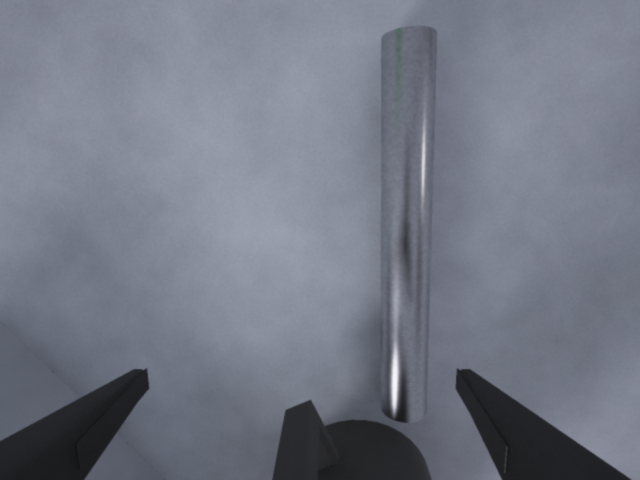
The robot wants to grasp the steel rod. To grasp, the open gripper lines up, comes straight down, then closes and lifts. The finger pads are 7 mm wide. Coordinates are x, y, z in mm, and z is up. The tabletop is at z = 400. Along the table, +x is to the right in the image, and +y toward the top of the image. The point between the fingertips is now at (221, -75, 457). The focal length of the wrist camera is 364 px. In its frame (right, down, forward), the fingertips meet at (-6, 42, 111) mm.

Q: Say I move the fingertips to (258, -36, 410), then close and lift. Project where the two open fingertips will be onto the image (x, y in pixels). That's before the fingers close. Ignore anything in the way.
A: (282, 230) and (514, 227)

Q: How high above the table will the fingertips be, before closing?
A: 10 mm

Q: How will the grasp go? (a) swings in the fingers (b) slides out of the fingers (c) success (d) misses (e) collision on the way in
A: c

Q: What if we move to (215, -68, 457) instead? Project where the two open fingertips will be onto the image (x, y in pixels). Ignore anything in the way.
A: (125, 358) and (434, 358)

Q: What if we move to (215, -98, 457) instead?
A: (136, 445) and (431, 447)

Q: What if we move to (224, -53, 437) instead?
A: (178, 292) and (449, 290)
